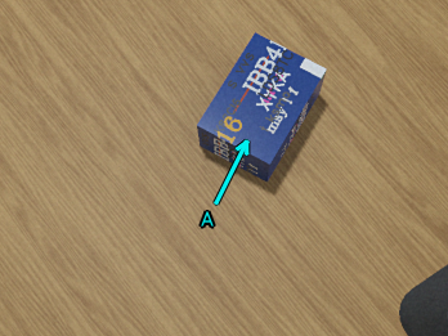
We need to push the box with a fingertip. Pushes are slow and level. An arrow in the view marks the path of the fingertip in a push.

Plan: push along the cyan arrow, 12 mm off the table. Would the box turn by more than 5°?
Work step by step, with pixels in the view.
The push goes from (216, 202) to (246, 142).
In the view, it goes mostly up.
The center of mass is at (261, 108). Projected to the push's height, it's at (260, 112).
The push's line passes through the center of mass.
Pushing up, through the center of mass, slides it with almost no turn.
Answer: No
